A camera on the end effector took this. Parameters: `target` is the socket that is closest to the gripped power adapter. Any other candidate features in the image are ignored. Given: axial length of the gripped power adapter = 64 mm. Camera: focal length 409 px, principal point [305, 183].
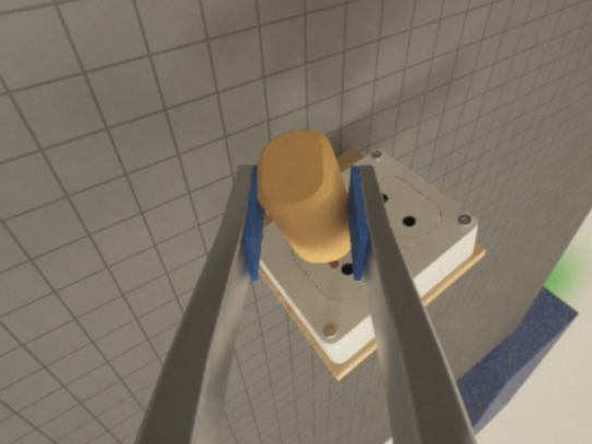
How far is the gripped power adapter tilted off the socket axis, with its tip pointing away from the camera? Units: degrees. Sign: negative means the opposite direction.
8
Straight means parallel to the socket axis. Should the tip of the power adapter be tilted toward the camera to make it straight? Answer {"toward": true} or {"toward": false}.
{"toward": true}
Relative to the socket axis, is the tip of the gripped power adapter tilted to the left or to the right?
Right
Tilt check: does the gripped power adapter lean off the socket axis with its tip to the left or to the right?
Right
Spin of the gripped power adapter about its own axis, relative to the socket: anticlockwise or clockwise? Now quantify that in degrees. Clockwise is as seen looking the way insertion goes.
35° clockwise
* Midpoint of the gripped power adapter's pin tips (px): [332, 243]
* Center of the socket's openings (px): [335, 255]
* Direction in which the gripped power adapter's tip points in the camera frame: [0.26, 0.51, 0.82]
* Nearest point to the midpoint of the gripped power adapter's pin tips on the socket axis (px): [331, 244]
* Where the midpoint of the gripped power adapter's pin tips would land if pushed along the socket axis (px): [336, 255]
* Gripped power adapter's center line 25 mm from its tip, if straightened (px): [322, 211]
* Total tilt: 9°
